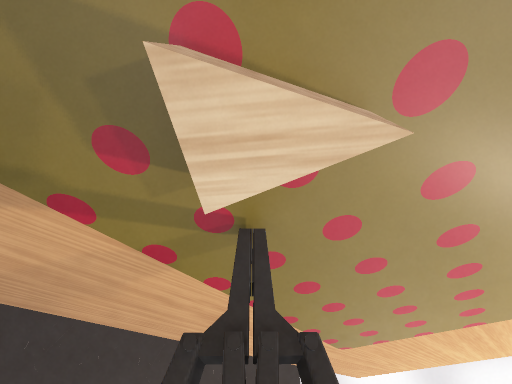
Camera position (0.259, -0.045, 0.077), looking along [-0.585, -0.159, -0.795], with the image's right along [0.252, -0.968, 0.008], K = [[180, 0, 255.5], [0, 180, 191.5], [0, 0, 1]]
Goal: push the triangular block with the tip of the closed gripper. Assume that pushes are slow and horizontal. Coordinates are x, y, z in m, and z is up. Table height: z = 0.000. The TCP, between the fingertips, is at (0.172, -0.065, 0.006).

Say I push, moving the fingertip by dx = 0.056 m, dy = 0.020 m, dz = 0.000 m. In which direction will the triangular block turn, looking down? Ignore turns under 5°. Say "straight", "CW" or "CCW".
CW

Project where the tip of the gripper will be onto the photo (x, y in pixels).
(237, 144)

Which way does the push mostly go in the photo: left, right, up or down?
up

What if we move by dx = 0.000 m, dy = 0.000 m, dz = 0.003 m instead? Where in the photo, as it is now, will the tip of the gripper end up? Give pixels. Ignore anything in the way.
(252, 240)

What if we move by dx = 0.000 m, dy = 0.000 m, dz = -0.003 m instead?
(252, 233)

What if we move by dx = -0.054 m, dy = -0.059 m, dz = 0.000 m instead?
(304, 287)
